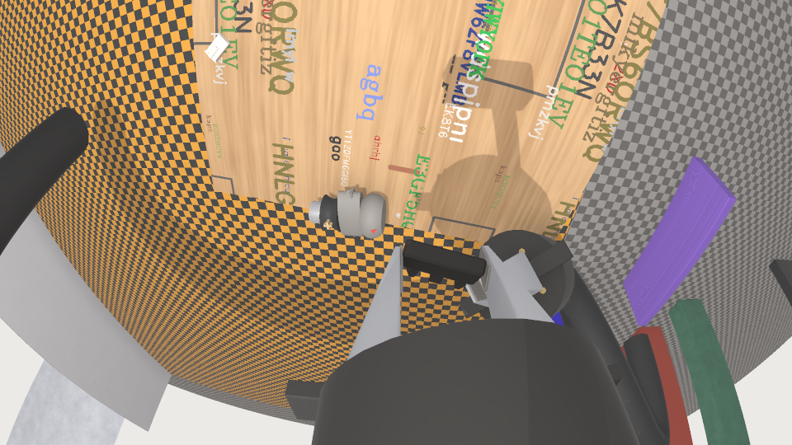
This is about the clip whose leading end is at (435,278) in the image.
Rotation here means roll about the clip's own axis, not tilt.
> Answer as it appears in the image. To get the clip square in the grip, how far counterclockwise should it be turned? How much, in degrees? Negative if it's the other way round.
16

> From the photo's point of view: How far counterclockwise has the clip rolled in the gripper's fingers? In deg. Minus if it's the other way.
-16

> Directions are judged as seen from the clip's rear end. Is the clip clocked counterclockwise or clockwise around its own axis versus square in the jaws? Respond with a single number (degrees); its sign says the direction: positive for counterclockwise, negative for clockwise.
-16

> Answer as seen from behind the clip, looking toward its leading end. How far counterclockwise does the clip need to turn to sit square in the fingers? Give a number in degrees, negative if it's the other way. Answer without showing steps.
16
